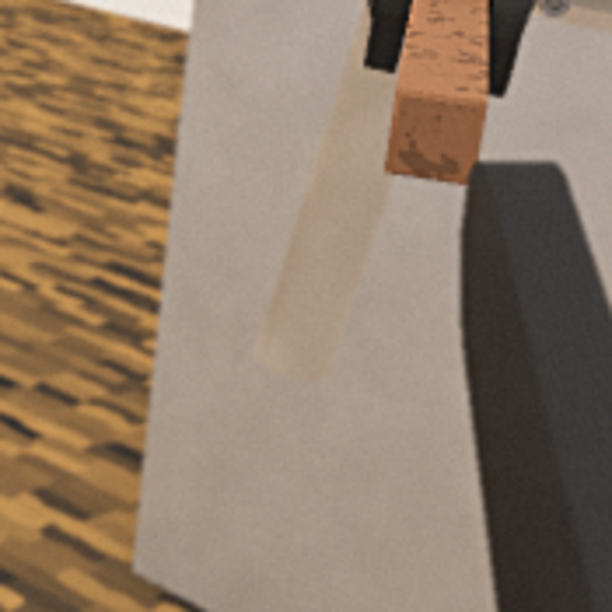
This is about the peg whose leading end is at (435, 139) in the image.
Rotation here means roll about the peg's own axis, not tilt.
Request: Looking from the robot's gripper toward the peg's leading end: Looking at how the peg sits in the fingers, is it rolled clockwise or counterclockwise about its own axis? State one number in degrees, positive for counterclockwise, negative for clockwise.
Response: -5
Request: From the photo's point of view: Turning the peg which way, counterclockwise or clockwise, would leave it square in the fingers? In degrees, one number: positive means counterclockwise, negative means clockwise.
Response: -5
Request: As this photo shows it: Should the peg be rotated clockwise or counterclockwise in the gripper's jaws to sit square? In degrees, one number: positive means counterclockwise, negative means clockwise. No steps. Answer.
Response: -5
